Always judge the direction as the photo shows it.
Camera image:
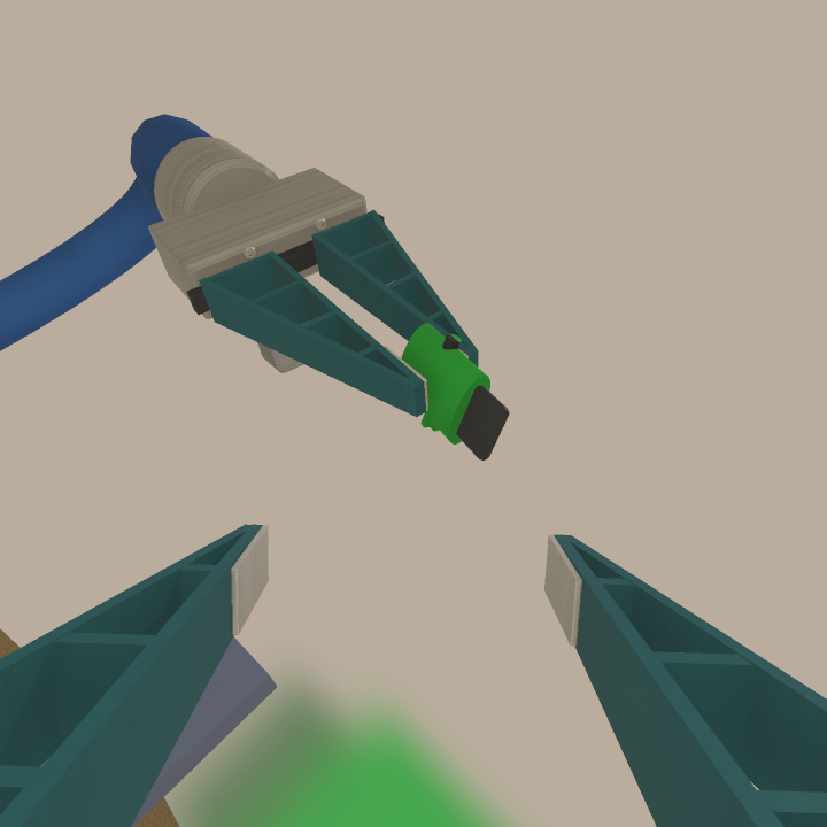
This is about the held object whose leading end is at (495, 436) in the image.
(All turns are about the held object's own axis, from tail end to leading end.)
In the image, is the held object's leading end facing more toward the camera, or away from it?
toward
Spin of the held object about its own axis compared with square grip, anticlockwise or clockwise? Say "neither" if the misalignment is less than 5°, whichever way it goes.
clockwise
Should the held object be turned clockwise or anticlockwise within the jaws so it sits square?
anticlockwise
